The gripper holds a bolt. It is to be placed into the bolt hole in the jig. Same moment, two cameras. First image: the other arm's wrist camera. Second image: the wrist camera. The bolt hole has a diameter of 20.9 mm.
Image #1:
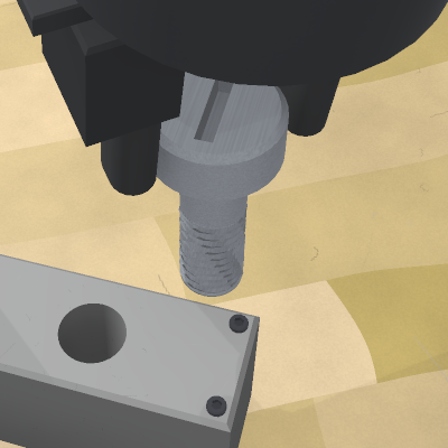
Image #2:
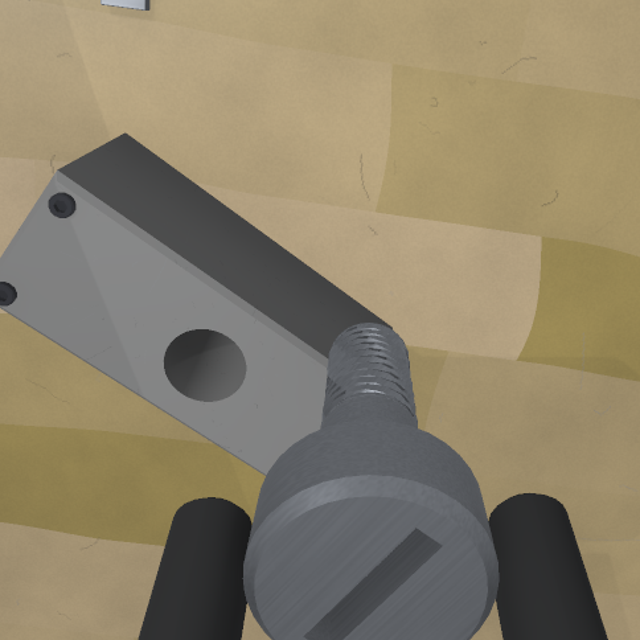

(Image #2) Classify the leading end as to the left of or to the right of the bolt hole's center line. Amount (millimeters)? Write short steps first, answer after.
Leading end at (368, 357), bolt hole at (205, 366)
Gap along the axis ≈ 3.2 mm
Pushed straight in, it lands at (368, 351)
Its miss has a component of 156.8 px to the right
Scale that way ≈ 3.99 px/mm
Offset = 156.8 / 3.99 = 39.3 mm
=> Right, 39.3 mm
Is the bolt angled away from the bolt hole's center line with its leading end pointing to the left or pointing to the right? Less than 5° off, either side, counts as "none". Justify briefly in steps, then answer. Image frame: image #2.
Leading end at (368, 357)
50 mm back along its center line: (369, 486)
If it were straight, that would be at (371, 490)
The difference has a component of 2.2 px to the left
At about 5.55 px/mm, that's 2.2 / 5.55 = 0.4 mm
Its tail end leans asin(0.4 / 50) = 0° that way
=> none
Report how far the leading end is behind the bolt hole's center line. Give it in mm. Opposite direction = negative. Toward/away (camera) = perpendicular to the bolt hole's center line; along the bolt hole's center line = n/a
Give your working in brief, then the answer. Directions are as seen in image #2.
Image #2: leading end at (368, 357), bolt hole at (205, 366)
Image #1: leading end at (211, 271), bolt hole at (92, 332)
Let g be the gap along the axis, d the offset away from image #2's camera, and s the offset to the right in image #2
s ≈ 39.3 mm
In image #2 it looks -16.5 mm out along the axis: 0.52 g + 0.84 d - 0.18 s = -16.5
In image #1 it looks 14.3 mm out along the axis: 0.52 g - 0.85 d + 0.03 s = 14.3
Solving: g = 3.4 mm, d = -13.3 mm
=> -13.3
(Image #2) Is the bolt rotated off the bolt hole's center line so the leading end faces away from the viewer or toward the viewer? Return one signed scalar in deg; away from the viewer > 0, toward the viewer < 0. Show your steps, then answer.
If it were straight, the bolt would be seen about 28° from end-on
It's seen about 27° from end-on
Its tail end leans 28 - 27 = 1° toward the viewer, so its leading end points away from the viewer
=> 1
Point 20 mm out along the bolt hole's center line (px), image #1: (88, 295)
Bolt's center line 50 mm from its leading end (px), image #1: (214, 166)
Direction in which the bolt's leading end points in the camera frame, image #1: [0.04, 0.69, 0.72]
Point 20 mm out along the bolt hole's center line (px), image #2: (186, 409)
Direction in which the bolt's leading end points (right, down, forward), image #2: [0.00, -0.35, 0.94]
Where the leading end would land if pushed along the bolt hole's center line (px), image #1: (210, 277)
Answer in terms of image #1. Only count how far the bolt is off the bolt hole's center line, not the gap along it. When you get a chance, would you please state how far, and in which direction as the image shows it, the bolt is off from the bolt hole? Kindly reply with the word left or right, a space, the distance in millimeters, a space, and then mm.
right 36.9 mm
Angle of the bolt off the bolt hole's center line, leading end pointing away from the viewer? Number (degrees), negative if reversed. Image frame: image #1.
-1
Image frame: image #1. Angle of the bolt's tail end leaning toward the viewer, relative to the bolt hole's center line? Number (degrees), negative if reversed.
-1
